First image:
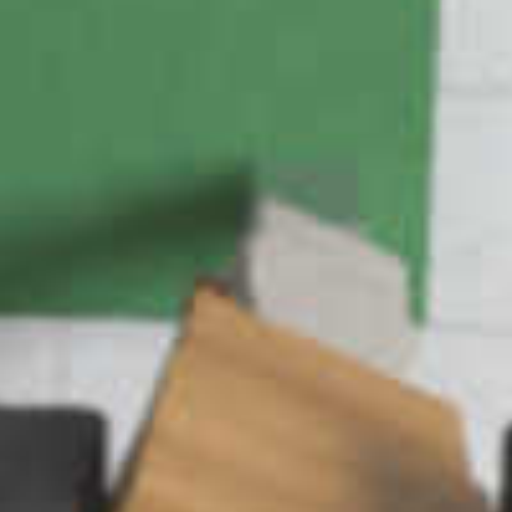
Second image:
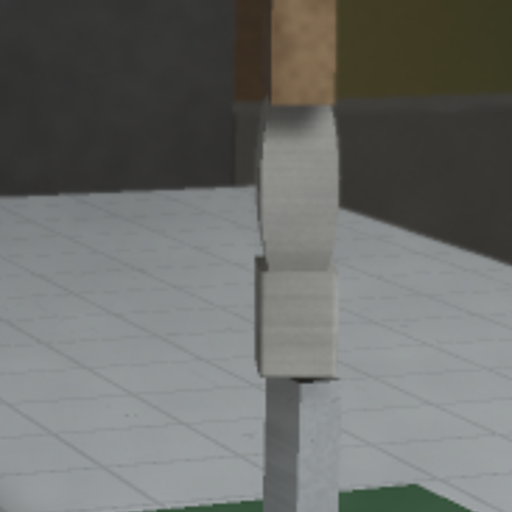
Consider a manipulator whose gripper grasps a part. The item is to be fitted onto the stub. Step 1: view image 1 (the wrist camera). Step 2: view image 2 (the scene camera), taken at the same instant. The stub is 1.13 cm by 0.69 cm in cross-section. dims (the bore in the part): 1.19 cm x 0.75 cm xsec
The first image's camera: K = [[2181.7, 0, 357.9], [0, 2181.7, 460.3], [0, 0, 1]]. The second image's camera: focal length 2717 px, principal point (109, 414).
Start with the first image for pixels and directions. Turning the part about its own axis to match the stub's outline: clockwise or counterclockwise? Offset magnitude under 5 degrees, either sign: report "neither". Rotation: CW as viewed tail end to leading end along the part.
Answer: counterclockwise

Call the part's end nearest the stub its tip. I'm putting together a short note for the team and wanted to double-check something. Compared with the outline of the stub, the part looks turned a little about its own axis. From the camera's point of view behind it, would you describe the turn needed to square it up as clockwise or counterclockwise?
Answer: Counterclockwise

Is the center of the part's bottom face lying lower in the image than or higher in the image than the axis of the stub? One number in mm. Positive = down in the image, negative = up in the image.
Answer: 2

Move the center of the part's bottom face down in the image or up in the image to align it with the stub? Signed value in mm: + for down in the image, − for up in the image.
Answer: -2
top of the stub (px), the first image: (308, 259)
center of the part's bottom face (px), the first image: (310, 278)
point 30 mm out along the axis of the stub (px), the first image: (310, 334)
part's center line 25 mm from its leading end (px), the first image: (308, 345)
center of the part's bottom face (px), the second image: (294, 367)
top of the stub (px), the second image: (304, 374)
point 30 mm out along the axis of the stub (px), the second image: (309, 174)
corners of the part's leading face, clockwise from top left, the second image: (253, 356), (328, 356), (336, 377), (258, 378)
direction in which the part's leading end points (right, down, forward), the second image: [0.00, 0.98, 0.22]
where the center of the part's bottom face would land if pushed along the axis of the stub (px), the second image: (294, 375)
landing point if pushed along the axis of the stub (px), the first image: (310, 276)

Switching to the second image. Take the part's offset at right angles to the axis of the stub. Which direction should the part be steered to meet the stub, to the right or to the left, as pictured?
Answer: It should be steered to the right.

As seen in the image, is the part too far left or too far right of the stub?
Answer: Too far left
